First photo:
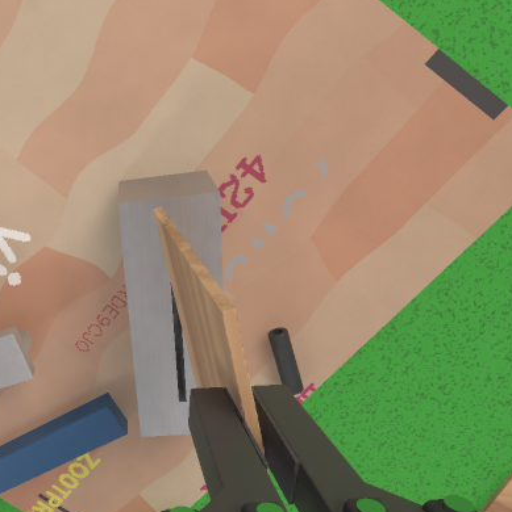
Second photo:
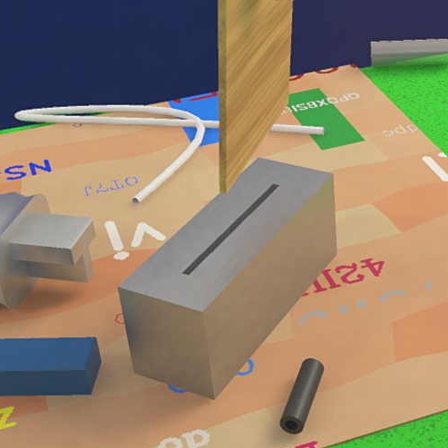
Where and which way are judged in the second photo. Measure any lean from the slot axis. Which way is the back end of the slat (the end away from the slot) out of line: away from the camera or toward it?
Toward it
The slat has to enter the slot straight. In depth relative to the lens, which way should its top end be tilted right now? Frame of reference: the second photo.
Away from the lens
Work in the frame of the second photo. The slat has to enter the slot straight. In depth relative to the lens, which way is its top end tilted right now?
Toward the lens
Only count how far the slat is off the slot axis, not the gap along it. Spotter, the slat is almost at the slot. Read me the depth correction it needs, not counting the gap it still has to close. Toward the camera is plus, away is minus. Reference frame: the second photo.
+18 mm
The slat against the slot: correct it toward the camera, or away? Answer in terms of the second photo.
toward the camera
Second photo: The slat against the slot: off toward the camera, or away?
away
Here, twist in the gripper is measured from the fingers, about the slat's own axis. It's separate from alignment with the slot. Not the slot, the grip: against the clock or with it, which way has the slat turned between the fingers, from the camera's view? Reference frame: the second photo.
against
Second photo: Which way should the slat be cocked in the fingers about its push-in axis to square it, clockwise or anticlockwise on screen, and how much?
clockwise, 15°
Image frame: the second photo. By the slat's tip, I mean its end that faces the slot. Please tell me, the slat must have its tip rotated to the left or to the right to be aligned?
To the right.
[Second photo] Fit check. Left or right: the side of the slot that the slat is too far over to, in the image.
Right
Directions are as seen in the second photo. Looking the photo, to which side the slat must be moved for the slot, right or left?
Left
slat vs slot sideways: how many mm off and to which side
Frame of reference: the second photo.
12 mm, right
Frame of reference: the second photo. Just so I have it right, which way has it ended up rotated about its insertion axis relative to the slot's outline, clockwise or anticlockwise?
Anticlockwise
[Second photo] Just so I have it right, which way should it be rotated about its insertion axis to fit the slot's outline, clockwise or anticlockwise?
Clockwise
